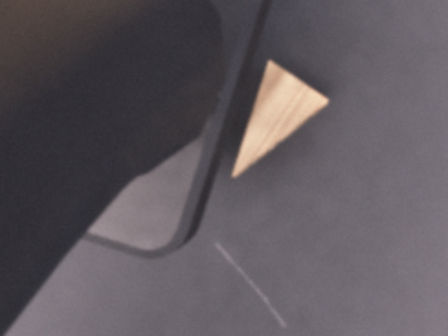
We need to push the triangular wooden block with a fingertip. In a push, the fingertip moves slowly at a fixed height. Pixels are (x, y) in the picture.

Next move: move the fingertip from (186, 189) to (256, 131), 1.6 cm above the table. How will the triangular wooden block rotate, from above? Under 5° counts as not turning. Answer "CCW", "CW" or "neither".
CCW
